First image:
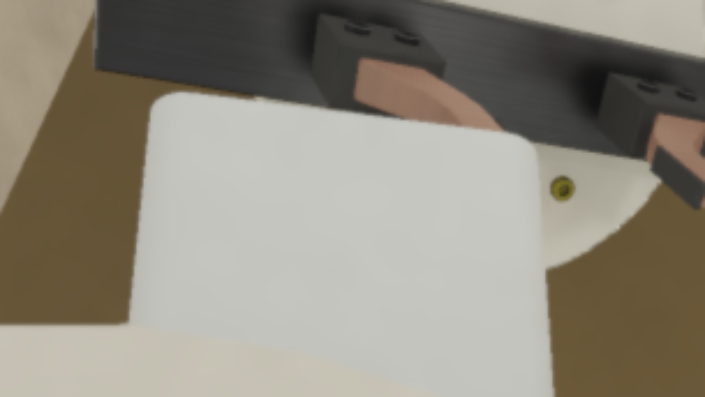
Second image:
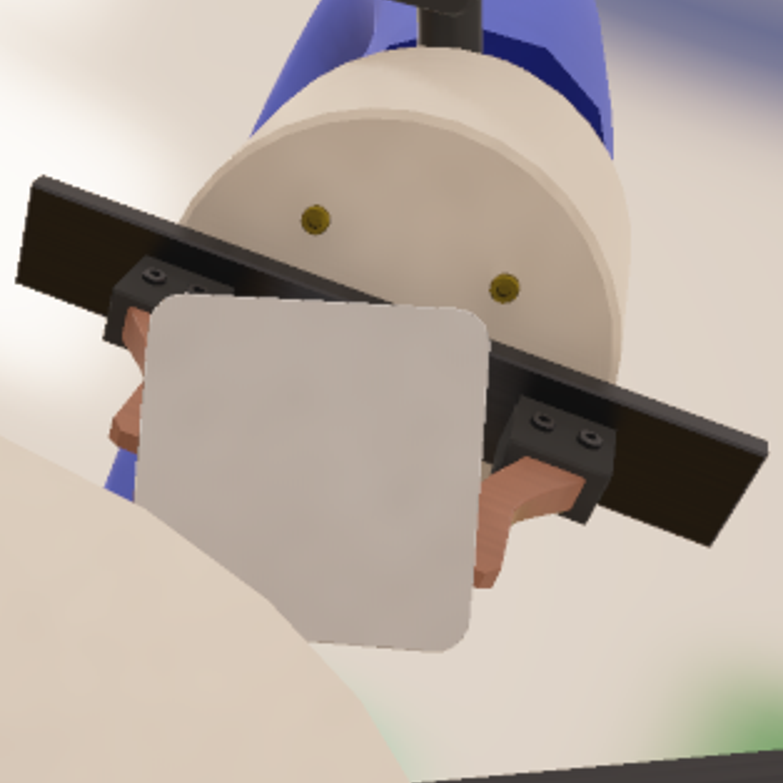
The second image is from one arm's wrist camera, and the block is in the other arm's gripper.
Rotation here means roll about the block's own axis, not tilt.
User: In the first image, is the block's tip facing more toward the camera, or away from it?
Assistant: away

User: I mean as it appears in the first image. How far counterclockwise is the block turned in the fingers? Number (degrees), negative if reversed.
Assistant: -17
